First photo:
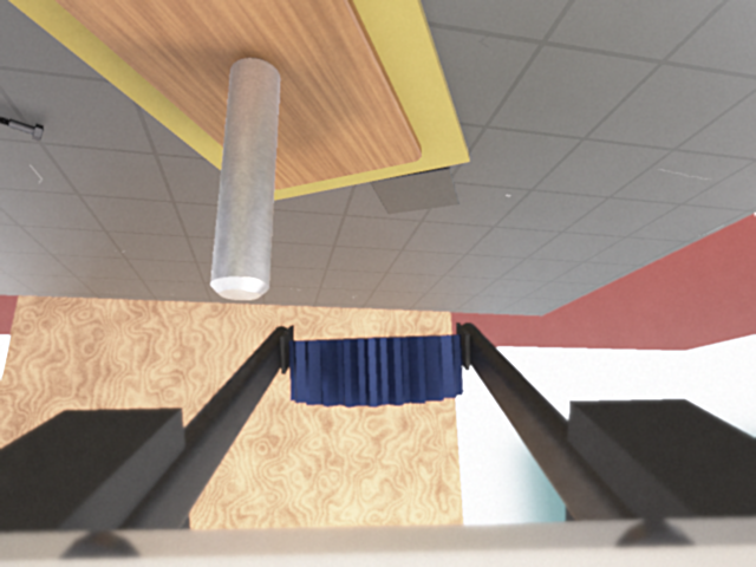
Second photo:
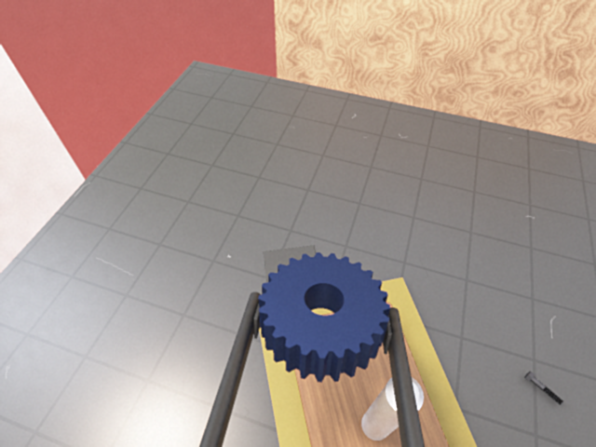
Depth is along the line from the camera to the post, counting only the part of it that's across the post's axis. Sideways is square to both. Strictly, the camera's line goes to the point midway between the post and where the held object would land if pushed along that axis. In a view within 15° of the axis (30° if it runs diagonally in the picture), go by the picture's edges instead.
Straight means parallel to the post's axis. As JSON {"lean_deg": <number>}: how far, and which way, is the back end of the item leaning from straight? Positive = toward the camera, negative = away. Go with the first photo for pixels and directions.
{"lean_deg": -12}
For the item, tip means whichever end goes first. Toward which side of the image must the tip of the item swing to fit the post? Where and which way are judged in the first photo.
Right
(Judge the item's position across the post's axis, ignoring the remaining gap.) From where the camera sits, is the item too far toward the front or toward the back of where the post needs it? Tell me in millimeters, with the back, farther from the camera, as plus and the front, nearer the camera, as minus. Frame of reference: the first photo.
+13.9 mm
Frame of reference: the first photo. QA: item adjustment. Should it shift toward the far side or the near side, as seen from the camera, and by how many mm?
Near side, 13.9 mm
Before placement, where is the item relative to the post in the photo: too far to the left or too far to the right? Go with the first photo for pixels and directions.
It's too far to the right.
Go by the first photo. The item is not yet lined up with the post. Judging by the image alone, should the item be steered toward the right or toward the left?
Toward the left
